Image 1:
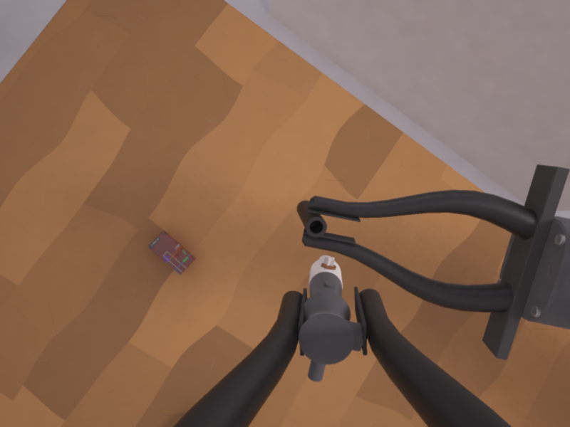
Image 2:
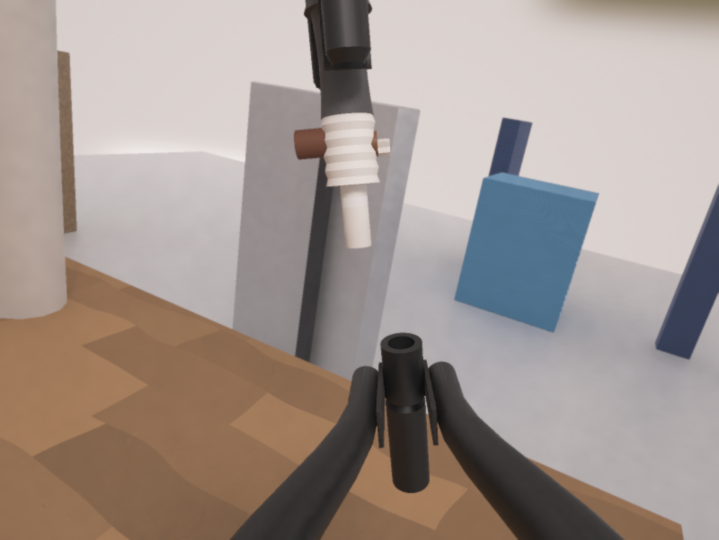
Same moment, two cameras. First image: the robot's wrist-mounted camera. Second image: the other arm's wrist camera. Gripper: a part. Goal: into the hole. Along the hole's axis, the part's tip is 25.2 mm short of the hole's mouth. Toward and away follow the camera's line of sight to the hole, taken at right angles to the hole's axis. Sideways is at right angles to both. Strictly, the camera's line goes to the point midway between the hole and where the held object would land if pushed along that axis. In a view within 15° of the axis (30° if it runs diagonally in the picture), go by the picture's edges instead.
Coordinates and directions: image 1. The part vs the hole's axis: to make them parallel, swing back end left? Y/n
No

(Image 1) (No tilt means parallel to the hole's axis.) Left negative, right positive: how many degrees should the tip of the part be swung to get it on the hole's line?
-7.8°

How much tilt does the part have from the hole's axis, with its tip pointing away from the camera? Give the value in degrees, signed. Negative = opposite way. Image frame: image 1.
+6.2

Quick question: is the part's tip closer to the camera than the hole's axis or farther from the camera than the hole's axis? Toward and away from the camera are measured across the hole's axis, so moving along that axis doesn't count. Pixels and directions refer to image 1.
Farther

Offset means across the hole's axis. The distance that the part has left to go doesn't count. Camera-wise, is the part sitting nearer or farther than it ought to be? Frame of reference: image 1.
farther
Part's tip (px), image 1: (325, 261)
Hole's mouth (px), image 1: (316, 227)
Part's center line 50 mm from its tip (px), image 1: (326, 317)
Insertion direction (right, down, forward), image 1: [-0.09, -0.21, 0.97]
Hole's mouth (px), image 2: (401, 342)
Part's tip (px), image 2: (358, 246)
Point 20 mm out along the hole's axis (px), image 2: (395, 264)
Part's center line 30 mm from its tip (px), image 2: (346, 104)
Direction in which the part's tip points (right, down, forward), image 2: [0.08, 0.98, 0.17]
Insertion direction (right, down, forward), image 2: [0.09, 0.94, 0.34]
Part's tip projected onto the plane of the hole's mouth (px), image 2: (368, 347)
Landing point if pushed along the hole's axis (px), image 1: (315, 243)
